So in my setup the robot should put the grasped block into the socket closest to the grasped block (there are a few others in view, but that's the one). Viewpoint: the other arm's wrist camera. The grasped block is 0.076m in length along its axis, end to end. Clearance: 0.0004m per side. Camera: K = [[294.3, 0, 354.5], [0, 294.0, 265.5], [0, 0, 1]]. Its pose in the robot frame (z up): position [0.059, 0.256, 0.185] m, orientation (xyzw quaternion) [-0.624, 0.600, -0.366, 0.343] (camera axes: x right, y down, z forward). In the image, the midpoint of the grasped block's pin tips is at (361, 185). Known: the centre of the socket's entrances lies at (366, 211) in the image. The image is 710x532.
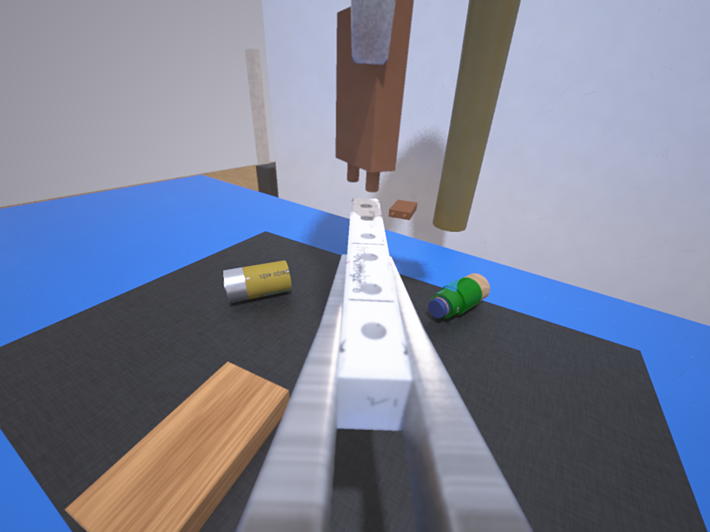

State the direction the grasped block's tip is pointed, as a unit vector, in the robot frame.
[0.00, 0.00, -1.00]

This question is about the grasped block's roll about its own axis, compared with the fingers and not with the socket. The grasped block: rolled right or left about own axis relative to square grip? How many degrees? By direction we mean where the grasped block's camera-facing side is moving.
29° right

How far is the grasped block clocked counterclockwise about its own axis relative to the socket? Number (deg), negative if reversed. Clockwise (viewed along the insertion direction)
29

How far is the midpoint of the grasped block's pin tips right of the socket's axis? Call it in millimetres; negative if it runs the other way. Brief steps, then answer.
Tip at (361, 185), socket at (366, 211)
Gap along the axis ≈ 15.5 mm
Pushed straight in, it lands at (360, 212)
Its miss has a component of 6.1 px left
Scale that way ≈ 1.72 px/mm
Offset = 6.1 / 1.72 = 3.5 mm
Final answer: -3.5

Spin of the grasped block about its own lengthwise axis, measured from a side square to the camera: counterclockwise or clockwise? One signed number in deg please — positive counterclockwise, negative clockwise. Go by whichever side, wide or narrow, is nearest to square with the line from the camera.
30

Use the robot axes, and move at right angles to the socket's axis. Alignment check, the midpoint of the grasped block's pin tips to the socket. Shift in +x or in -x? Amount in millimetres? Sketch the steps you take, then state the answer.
Move right ≈ 3.6 mm, along [-0.03, -1.00, 0.00]
Move away from the camera ≈ 2.0 mm, along [1.00, -0.03, 0.00]
x: 3.6 × -0.03 + 2.0 × 1.0 = 1.9 mm
Final answer: 1.9 mm +x

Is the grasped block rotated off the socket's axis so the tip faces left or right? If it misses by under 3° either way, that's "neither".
neither

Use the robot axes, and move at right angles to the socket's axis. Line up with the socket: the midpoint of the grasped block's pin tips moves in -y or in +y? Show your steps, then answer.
Move right ≈ 3.6 mm, along [-0.03, -1.00, 0.00]
Move away from the camera ≈ 2.0 mm, along [1.00, -0.03, 0.00]
y: 3.6 × -1.0 + 2.0 × -0.03 = -3.7 mm
Final answer: -y

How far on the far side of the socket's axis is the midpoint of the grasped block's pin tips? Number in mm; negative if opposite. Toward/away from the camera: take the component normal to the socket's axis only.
-2.0

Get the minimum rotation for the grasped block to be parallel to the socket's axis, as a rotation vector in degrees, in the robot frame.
[0, 0, 0]

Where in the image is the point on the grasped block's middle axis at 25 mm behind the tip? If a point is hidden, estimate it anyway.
(364, 136)

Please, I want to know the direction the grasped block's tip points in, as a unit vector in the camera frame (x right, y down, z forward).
[-0.04, 0.87, 0.50]
